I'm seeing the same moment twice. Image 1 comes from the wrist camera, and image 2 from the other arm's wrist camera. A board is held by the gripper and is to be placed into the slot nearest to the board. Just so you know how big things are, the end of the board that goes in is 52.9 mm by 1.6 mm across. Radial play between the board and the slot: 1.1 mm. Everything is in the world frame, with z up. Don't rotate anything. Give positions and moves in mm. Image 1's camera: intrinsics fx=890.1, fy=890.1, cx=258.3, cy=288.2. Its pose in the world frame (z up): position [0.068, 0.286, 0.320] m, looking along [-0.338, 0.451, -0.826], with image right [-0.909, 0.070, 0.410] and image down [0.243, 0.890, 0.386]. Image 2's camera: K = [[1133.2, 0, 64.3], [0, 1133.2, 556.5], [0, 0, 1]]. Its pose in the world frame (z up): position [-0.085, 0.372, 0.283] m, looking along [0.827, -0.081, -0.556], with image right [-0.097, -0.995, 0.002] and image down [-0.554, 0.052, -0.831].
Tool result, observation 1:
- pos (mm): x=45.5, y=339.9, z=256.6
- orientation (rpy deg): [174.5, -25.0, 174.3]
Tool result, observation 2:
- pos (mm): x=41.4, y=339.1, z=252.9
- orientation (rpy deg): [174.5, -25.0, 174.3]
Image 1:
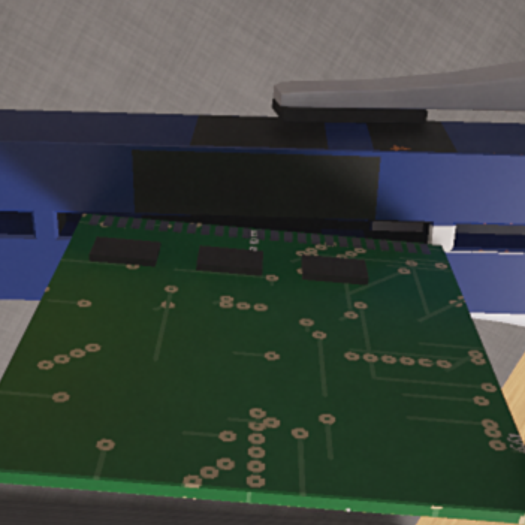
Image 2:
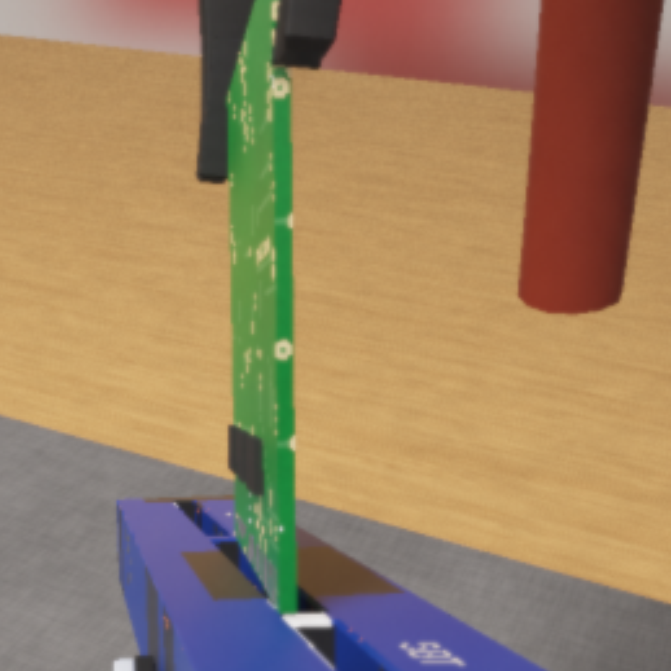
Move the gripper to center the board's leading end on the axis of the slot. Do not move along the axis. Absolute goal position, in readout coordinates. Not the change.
x=44.1, y=338.6, z=251.6
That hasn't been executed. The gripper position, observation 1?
x=45.5, y=339.9, z=256.6
